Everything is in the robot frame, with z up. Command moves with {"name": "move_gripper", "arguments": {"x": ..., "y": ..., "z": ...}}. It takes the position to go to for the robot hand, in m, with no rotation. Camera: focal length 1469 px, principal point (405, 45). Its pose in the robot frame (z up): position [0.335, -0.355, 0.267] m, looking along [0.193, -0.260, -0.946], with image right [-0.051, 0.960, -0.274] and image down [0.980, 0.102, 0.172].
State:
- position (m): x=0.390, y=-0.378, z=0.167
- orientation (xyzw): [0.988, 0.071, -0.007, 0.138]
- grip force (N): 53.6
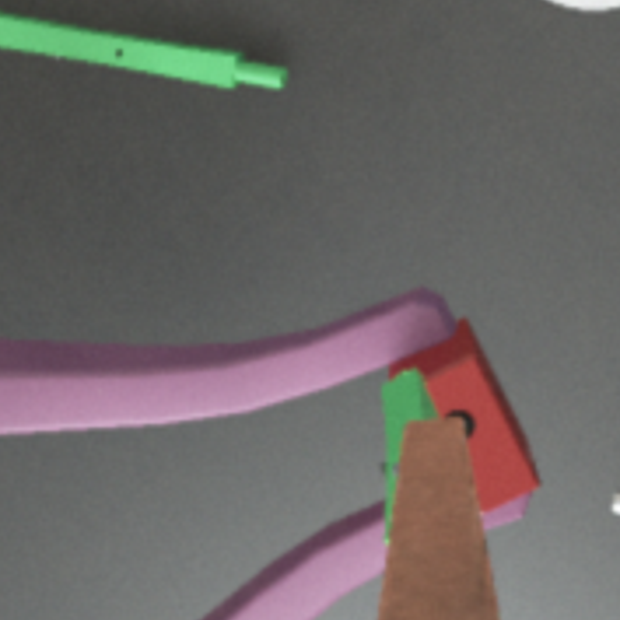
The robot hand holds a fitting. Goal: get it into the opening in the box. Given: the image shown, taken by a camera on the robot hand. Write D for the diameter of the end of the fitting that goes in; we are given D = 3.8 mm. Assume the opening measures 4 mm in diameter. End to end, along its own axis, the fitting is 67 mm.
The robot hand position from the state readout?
x=0.390, y=-0.378, z=0.167

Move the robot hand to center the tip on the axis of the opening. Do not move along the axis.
{"name": "move_gripper", "arguments": {"x": 0.397, "y": -0.372, "z": 0.166}}

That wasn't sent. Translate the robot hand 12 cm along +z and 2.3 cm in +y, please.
{"name": "move_gripper", "arguments": {"x": 0.390, "y": -0.355, "z": 0.287}}

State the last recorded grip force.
53.6 N
